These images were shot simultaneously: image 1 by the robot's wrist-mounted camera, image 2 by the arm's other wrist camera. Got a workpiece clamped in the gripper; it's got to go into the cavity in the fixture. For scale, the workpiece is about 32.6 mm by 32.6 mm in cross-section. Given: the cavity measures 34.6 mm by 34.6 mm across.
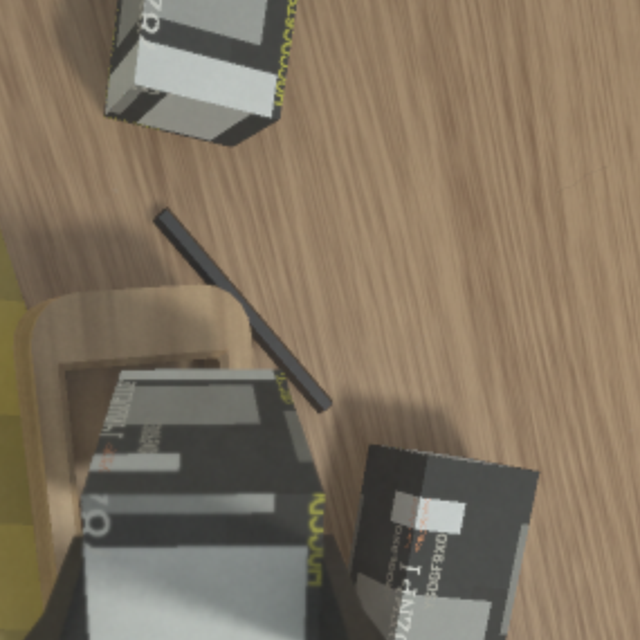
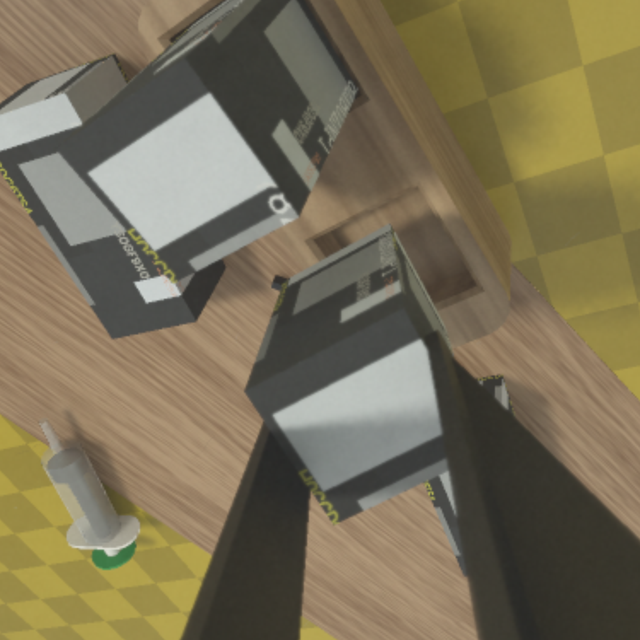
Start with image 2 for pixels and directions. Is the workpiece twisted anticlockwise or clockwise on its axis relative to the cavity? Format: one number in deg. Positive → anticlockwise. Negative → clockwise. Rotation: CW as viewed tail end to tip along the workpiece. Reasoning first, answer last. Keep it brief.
Across its tip, its midline runs from (314,331) to (418,276)
Matched to the cavity, that would run from (315,333) to (417,273)
So it's rolled about 2° clockwise
Answer: -2
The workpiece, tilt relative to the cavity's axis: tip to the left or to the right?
Left
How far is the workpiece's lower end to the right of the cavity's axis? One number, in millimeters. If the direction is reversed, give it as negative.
-5.2
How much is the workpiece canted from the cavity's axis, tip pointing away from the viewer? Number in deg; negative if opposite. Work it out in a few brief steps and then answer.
If it were straight, the workpiece would be seen about 36° from end-on
It's seen about 17° from end-on
Its tail end leans 36 - 17 = 19° toward the viewer, so its tip points away from the viewer
Answer: 19
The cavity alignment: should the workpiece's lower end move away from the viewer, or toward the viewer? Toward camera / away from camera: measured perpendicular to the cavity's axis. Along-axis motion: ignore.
Toward
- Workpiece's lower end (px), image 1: (202,447)
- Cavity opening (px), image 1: (152,443)
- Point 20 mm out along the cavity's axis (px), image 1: (176,452)
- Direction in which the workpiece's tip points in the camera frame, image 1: [-0.02, -0.40, 0.92]
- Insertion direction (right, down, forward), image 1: [-0.31, -0.20, 0.93]
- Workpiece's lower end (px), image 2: (365,304)
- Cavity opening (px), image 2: (395,265)
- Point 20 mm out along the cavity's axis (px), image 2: (385,305)
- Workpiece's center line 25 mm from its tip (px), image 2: (365,333)
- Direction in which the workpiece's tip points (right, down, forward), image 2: [-0.02, -0.40, 0.92]
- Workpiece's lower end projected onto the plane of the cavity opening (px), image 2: (373,275)
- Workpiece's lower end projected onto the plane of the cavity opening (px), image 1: (183,441)
